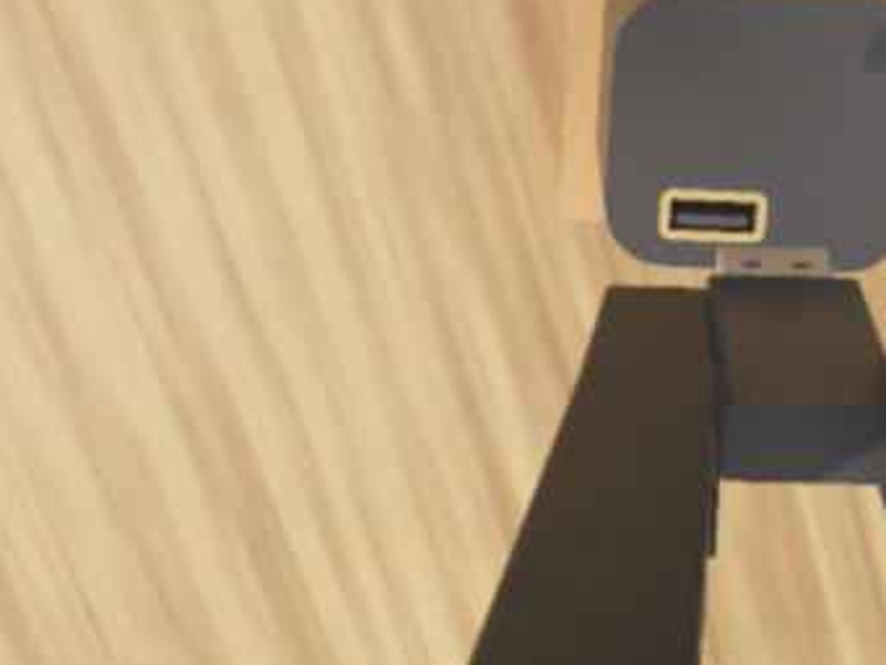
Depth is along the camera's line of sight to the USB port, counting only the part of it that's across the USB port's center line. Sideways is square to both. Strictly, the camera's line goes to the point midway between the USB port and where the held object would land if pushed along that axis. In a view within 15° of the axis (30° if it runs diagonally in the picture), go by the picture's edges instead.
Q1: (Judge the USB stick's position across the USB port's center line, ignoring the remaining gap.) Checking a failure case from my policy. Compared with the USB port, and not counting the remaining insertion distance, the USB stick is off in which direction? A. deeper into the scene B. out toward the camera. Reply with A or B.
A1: B

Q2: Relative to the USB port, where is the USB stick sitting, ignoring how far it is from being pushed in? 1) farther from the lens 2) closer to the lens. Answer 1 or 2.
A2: 2

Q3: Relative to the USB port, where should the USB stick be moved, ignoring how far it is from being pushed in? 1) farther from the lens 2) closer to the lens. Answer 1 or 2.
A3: 1

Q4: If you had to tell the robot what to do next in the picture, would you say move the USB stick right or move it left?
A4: I'd say move it left.

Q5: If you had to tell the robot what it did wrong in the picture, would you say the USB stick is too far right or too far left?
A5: I'd say it's too far right.

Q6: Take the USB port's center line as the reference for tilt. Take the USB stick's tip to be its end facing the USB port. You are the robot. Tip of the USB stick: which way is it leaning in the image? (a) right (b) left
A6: a

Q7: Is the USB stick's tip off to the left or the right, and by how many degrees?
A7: The right, 3°

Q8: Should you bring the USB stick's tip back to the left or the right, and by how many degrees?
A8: The left, 3°
